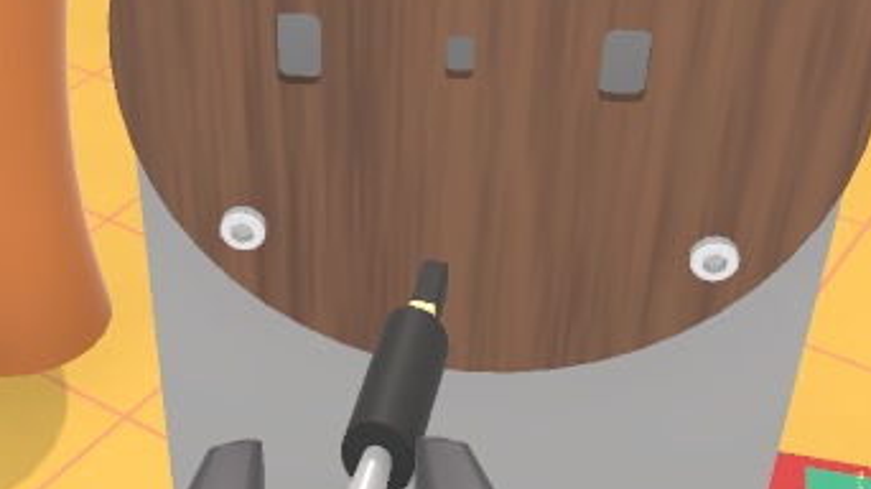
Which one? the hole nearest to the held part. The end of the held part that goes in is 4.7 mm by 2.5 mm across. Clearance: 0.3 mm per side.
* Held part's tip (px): [436, 277]
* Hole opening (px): [459, 58]
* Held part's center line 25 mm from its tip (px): [373, 472]
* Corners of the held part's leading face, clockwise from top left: [424, 257], [449, 262], [447, 297], [422, 293]
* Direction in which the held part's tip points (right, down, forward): [0.27, -0.69, 0.68]
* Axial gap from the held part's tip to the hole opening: 36.5 mm
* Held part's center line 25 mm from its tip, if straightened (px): [415, 457]
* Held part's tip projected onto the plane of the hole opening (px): [457, 88]
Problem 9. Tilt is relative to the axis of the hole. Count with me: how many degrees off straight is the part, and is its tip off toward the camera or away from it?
6 degrees, toward the camera.
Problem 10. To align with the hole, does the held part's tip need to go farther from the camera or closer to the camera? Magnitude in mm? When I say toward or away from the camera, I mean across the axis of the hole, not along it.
Closer, 3.9 mm
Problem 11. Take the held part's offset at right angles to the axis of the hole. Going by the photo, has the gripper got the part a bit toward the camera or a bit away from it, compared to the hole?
A bit away from the camera, 3.9 mm.
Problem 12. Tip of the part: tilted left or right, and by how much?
Right by 8°
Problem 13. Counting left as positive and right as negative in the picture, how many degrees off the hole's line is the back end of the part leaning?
8°
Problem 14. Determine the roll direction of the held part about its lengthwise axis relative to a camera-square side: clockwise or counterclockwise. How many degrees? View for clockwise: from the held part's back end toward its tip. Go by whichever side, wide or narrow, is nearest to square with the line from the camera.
Counterclockwise, 11 degrees
